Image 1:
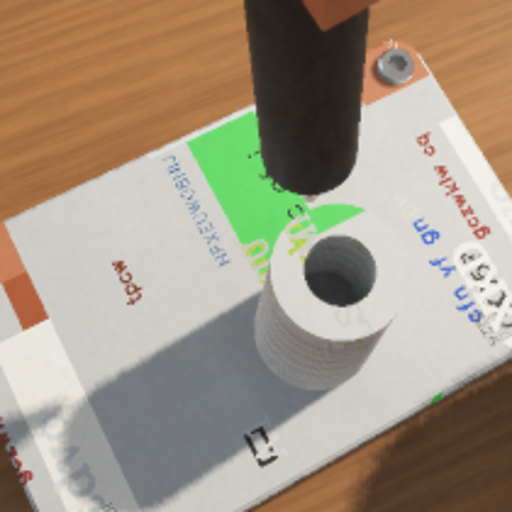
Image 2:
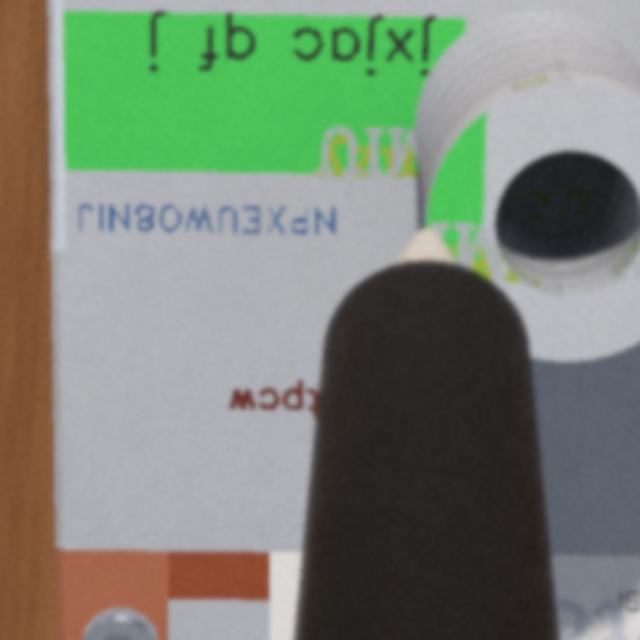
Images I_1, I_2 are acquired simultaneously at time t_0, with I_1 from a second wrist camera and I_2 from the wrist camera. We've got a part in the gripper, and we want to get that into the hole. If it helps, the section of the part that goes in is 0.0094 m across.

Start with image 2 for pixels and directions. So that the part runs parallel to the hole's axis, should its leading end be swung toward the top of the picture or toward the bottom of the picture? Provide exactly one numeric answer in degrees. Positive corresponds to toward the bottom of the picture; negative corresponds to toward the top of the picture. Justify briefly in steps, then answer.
Leading end at [426, 242]
50 mm back along its center line: [426, 602]
If it were straight, that would be at [456, 495]
The difference has a component of 109.3 px toward the bottom of the picture
At about 19.98 px/mm, that's 109.3 / 19.98 = 5.5 mm
Its rear end leans asin(5.5 / 50) = 6° that way, so its leading end points toward the top of the picture
=> +6

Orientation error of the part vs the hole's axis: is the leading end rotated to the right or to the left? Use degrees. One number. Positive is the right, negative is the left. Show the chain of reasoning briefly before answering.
Leading end at [426, 242]
50 mm back along its center line: [426, 602]
If it were straight, that would be at [456, 495]
The difference has a component of 29.9 px to the left
At about 21.21 px/mm, that's 29.9 / 21.21 = 1.4 mm
Its rear end leans asin(1.4 / 50) = 2° that way, so its leading end points to the right
=> +2
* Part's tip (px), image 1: [309, 196]
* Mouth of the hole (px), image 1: [340, 270]
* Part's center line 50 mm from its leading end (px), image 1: [307, 53]
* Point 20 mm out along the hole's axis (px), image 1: [359, 226]
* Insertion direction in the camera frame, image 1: [-0.11, 0.45, 0.89]
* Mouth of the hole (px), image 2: [569, 224]
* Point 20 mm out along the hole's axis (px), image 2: [597, 299]
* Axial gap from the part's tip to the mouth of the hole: 5.9 mm
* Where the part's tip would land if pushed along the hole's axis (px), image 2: [424, 222]
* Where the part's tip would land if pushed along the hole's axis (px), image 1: [305, 209]

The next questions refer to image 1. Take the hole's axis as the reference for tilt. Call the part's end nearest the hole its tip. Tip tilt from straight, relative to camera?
4° away from the camera.
